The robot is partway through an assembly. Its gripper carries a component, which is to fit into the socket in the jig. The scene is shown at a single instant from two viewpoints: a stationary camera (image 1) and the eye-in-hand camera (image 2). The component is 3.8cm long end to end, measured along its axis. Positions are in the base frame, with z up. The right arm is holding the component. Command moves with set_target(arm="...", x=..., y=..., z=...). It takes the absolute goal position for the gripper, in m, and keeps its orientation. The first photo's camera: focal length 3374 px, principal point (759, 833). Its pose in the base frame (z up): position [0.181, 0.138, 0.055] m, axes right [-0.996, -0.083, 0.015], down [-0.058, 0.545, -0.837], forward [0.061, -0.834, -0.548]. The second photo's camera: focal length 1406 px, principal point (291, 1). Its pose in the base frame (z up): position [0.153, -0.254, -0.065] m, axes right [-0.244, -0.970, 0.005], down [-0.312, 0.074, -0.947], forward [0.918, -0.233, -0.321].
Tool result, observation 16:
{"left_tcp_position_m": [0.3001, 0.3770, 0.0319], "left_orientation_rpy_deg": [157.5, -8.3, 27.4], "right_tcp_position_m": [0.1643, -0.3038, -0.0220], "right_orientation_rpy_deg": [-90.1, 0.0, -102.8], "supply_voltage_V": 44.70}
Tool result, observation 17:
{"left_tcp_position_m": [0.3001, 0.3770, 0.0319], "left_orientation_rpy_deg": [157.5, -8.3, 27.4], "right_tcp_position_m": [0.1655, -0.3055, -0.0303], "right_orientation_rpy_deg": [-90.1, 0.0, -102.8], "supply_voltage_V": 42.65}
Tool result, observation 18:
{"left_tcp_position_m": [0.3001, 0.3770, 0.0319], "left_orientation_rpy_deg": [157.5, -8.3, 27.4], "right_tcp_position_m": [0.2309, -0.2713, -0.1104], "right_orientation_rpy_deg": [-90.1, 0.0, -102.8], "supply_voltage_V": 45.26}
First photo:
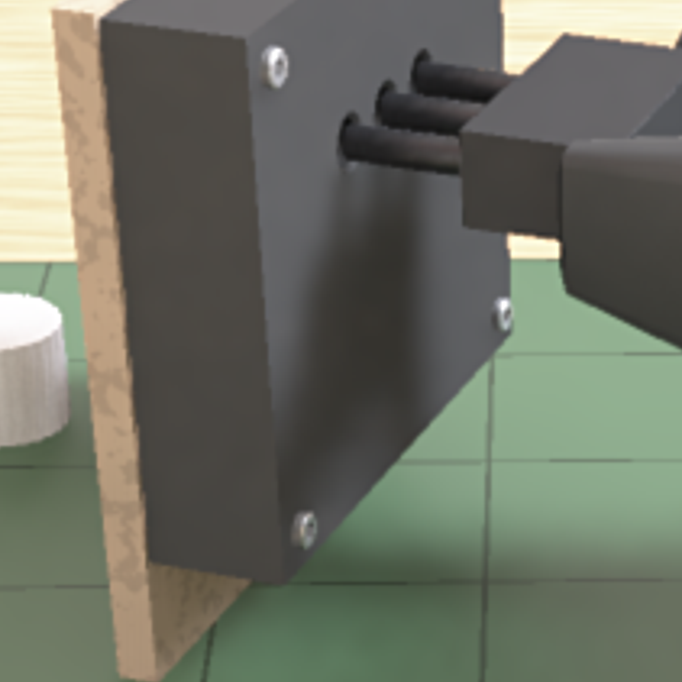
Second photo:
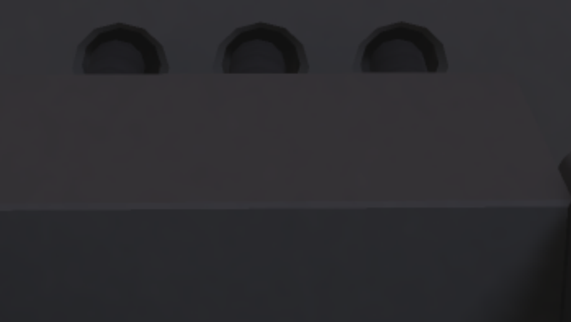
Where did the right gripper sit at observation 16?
[0.1643, -0.3038, -0.0220]
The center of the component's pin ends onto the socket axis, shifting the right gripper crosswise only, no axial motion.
set_target(arm="right", x=0.2308, y=-0.2716, z=-0.1106)
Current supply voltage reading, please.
45.26 V
